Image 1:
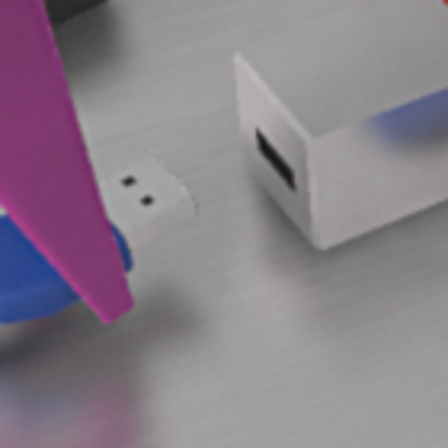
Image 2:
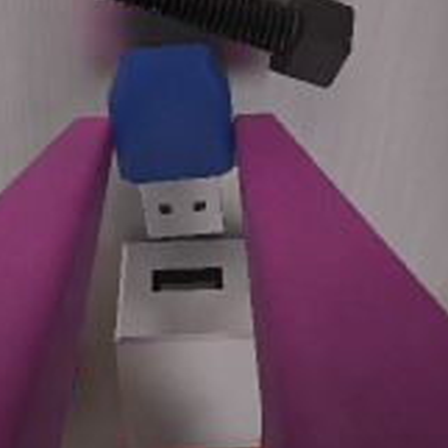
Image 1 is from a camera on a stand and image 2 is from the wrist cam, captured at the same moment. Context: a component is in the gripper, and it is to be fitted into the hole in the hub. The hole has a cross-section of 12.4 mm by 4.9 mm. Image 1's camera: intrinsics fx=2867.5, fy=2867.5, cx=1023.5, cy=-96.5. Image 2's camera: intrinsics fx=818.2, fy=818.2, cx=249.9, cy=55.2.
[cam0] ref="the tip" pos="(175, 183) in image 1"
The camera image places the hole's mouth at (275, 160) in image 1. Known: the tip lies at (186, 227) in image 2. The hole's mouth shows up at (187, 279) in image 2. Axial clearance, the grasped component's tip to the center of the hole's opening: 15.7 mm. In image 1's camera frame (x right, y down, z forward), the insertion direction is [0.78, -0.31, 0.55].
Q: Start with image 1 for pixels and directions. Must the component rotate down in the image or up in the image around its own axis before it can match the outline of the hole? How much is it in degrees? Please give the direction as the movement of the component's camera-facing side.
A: Up, 0.1°
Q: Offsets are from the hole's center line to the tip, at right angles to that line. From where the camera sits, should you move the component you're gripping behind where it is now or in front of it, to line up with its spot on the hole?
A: Behind
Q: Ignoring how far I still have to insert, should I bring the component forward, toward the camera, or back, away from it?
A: I should bring it back.
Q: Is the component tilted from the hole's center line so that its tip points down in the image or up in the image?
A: Up
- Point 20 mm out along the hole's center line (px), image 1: (150, 208)
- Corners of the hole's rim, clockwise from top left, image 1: (255, 125), (294, 170), (296, 195), (257, 149)
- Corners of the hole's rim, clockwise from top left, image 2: (152, 269), (222, 267), (223, 289), (151, 291)
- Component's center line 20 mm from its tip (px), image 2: (172, 121)
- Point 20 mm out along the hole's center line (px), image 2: (184, 195)
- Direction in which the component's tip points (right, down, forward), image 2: [0.07, 0.88, 0.46]
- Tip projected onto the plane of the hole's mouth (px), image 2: (188, 292)
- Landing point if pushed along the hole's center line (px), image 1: (274, 145)
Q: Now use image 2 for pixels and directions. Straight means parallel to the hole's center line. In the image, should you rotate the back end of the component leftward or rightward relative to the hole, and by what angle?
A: Rightward, 4.4°
